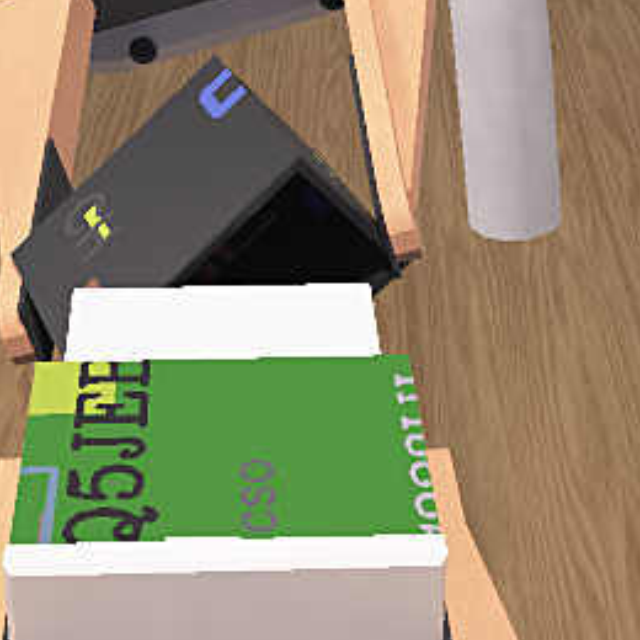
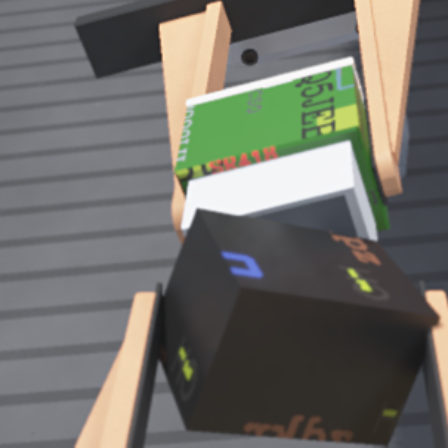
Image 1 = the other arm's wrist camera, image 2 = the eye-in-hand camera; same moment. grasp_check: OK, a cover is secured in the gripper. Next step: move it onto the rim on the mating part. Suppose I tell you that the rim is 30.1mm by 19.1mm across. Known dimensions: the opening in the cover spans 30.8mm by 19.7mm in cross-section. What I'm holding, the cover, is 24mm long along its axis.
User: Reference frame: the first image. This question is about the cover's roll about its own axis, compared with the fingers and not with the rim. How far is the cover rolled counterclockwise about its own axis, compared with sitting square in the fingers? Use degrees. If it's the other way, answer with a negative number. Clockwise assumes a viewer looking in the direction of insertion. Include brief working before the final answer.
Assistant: Across its leading end, its midline runs from (137, 425) to (358, 210)
Square in the fingers, that would run from (109, 392) to (380, 246)
So it's rolled about 21° clockwise
=> -21

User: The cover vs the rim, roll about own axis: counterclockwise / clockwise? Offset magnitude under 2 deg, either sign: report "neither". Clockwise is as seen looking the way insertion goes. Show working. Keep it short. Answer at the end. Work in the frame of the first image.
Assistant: Across its leading end, its midline runs from (137, 425) to (358, 210)
Matched to the rim, that would run from (100, 355) to (385, 282)
So it's rolled about 39° clockwise
=> clockwise

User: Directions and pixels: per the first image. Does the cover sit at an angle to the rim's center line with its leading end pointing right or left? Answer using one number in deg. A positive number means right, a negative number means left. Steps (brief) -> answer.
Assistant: Leading end at (247, 318)
20 mm back along its center line: (183, 223)
If it were straight, that would be at (244, 218)
The difference has a component of 60.8 px left
At about 8.42 px/mm, that's 60.8 / 8.42 = 7.2 mm
Its tail end leans asin(7.2 / 20) = 21° that way, so its leading end points right
=> 21

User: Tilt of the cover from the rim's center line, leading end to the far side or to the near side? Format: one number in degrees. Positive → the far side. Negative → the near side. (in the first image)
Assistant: 2
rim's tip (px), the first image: (223, 362)
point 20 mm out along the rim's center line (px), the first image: (221, 255)
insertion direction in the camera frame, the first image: [0.03, 0.42, -0.91]
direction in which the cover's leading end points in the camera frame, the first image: [0.39, 0.41, -0.83]
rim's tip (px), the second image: (282, 251)
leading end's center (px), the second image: (266, 284)
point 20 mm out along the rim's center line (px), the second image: (281, 333)
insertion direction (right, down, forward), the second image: [-0.04, -0.41, 0.91]
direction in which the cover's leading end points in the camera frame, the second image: [-0.38, -0.27, 0.88]
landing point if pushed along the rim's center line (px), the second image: (267, 254)
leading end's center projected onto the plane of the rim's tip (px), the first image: (249, 361)

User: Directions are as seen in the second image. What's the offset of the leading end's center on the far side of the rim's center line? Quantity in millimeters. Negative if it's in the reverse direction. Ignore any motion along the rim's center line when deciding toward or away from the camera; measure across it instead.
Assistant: 0.7
